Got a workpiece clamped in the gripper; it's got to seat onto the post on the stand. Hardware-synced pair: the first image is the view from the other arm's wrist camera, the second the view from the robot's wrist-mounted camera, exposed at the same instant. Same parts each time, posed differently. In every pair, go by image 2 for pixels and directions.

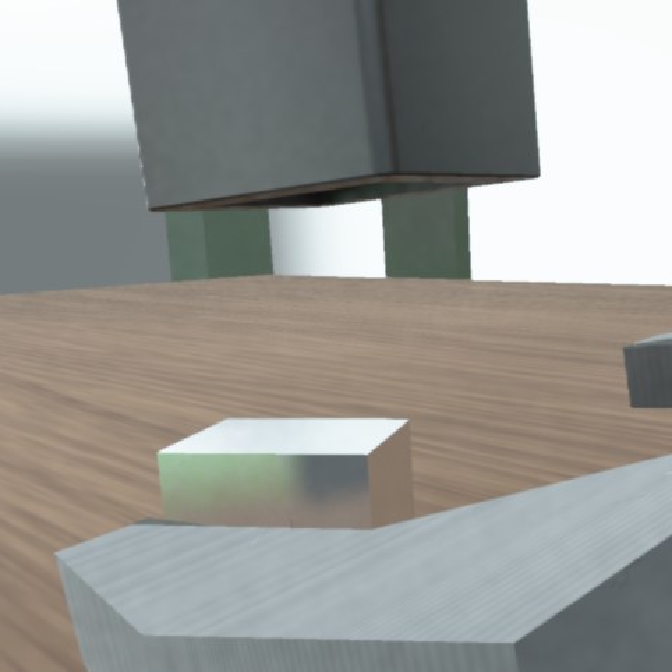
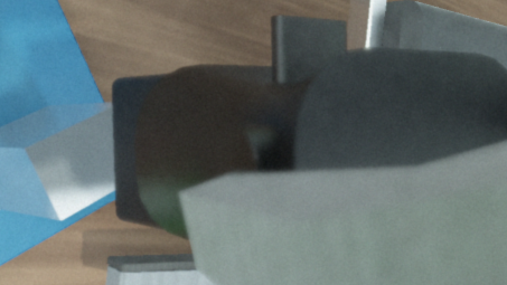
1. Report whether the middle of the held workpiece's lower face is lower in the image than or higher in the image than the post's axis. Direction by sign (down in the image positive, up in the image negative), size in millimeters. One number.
-3.8

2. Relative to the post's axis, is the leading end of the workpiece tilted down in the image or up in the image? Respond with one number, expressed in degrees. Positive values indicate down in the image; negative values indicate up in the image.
-1

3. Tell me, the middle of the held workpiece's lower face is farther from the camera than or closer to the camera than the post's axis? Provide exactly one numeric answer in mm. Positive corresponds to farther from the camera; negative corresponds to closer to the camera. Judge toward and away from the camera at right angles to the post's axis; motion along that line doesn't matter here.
8.4

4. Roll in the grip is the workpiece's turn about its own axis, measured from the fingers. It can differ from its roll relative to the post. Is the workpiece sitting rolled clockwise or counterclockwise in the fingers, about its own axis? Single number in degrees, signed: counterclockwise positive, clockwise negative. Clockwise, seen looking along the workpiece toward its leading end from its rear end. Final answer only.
-12

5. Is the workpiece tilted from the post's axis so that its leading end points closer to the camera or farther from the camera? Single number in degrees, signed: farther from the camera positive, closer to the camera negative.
3
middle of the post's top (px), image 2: [92, 159]
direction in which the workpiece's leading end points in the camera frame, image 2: [-0.71, -0.01, 0.71]

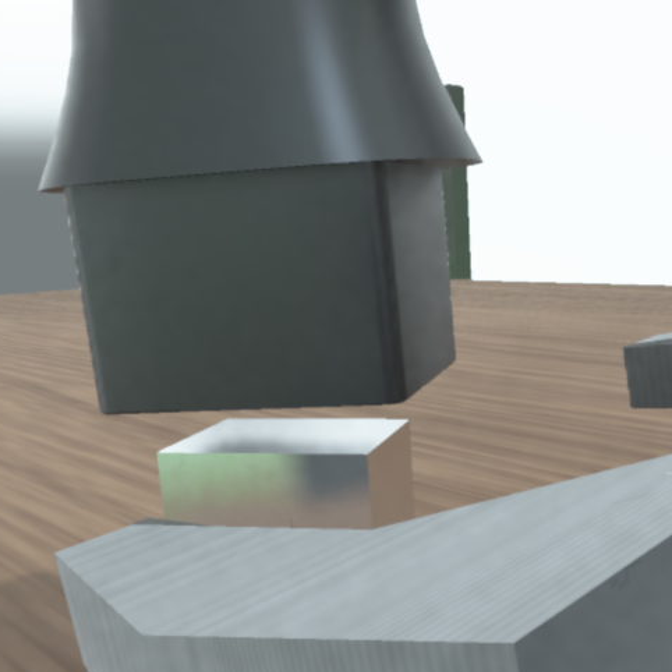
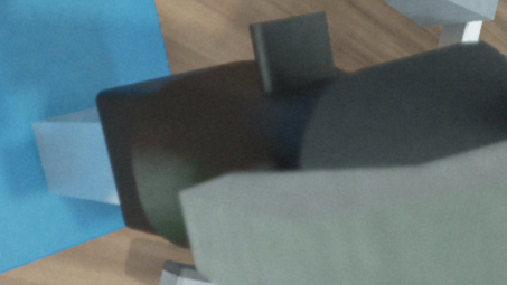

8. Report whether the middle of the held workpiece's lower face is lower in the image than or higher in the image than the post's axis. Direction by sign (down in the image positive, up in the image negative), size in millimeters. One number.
-2.0

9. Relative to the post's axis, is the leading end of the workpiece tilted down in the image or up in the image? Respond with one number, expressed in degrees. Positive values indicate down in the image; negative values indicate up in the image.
-1

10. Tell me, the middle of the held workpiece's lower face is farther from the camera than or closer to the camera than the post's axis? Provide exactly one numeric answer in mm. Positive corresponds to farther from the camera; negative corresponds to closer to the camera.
-0.6

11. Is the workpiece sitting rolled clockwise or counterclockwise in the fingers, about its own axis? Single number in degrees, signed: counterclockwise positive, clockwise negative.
0

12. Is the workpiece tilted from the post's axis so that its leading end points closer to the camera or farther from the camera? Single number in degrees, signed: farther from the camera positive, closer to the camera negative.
2
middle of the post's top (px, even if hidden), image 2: [175, 149]
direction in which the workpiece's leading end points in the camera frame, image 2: [-0.73, -0.03, 0.69]

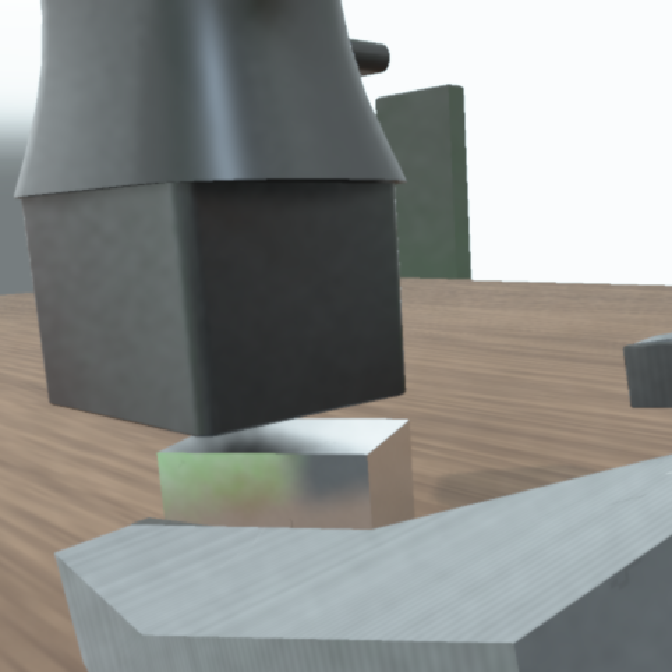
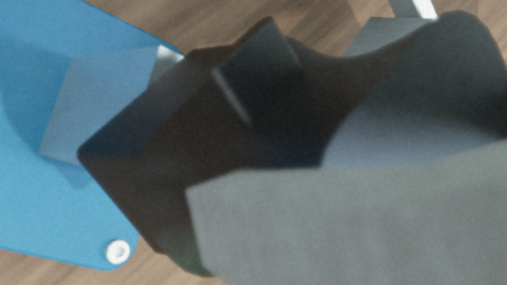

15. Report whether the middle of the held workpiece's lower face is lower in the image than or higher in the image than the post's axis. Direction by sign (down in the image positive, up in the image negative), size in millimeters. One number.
7.2

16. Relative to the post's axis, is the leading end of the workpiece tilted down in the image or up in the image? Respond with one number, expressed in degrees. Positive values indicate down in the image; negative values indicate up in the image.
0

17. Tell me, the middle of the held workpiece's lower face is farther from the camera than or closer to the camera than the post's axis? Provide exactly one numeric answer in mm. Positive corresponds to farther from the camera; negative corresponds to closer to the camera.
-2.8

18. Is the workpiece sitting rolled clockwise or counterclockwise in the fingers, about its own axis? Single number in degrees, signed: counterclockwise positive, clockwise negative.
25

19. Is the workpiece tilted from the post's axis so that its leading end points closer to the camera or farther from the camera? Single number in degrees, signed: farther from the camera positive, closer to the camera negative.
0
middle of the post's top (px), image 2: [178, 114]
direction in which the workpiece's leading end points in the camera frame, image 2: [-0.76, 0.00, 0.66]

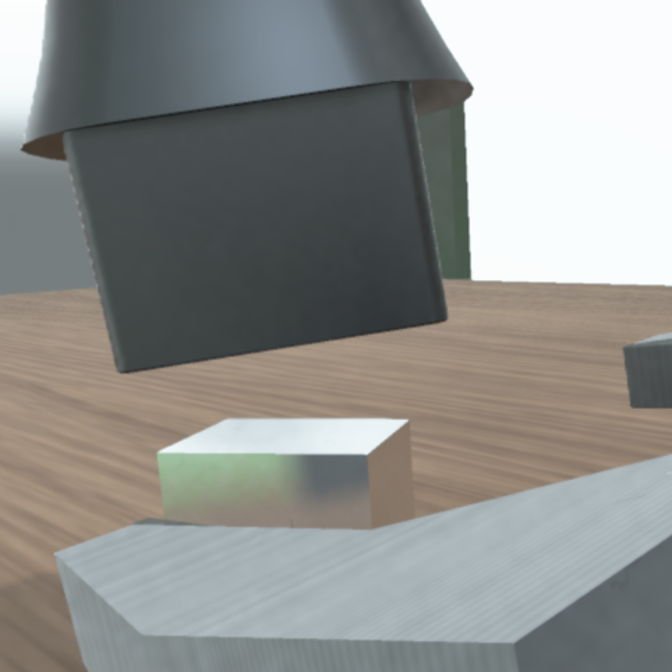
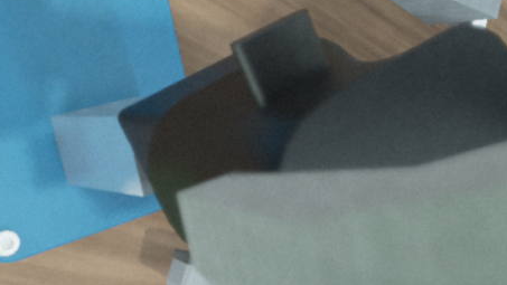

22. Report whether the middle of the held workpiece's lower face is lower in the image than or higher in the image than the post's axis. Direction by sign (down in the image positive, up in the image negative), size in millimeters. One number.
-2.0

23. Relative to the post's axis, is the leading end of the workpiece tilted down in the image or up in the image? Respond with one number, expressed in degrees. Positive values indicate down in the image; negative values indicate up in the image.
-2

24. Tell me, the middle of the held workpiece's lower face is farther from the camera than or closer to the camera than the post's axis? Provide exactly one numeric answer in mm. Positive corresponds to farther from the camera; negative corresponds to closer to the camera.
1.0

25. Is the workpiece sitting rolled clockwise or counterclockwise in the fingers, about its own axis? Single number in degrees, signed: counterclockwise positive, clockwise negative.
14

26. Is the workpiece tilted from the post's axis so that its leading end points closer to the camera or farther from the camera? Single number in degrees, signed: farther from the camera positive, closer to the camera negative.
6
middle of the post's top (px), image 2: [184, 142]
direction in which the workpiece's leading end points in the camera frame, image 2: [-0.64, -0.05, 0.77]

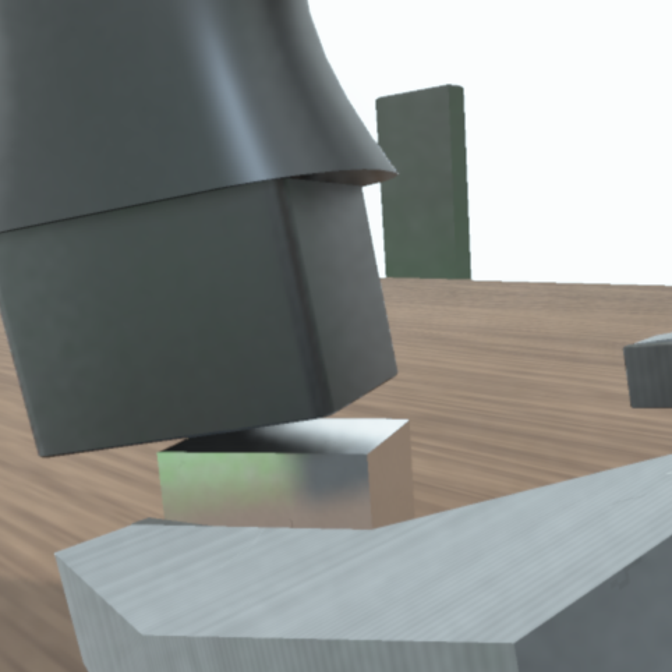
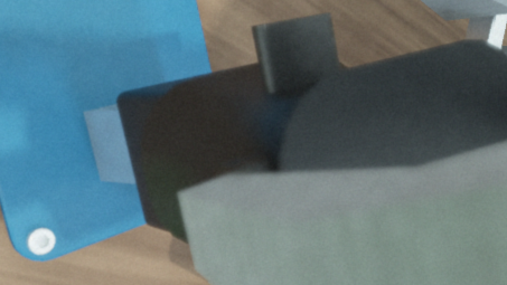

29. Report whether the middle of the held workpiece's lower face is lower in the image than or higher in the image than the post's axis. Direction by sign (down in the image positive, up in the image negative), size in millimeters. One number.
1.3

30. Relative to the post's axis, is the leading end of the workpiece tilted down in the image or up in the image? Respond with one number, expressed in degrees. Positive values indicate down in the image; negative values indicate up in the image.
-2

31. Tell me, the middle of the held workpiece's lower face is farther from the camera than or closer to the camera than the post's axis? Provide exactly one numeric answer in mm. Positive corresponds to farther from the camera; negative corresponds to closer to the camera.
-7.1

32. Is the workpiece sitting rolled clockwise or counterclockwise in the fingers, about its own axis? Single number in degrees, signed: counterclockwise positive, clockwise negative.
0

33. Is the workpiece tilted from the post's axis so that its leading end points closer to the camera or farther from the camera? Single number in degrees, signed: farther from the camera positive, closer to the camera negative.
8
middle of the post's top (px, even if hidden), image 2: [229, 134]
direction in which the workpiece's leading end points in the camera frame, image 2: [-0.66, -0.03, 0.75]
